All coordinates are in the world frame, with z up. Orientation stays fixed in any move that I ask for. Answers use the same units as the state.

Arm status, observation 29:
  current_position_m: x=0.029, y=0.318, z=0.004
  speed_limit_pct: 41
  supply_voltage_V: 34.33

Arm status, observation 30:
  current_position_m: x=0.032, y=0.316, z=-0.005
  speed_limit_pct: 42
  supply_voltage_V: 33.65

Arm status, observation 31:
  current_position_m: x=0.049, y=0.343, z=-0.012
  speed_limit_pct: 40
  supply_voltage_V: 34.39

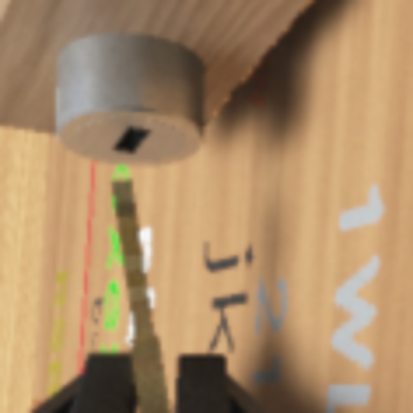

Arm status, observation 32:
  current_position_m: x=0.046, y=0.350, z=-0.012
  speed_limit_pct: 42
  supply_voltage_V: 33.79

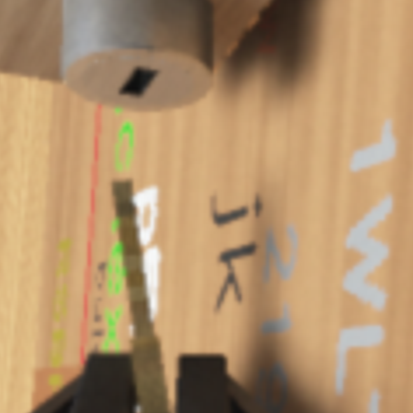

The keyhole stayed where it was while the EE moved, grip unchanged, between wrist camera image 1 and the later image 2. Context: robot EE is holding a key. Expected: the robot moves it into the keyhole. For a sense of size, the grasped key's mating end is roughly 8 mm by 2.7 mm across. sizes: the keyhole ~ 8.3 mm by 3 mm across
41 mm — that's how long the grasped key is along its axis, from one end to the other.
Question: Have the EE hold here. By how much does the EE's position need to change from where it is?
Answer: x=0.000, y=0.000, z=0.000
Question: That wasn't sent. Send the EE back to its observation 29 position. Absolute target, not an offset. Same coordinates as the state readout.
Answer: x=0.029, y=0.318, z=0.004
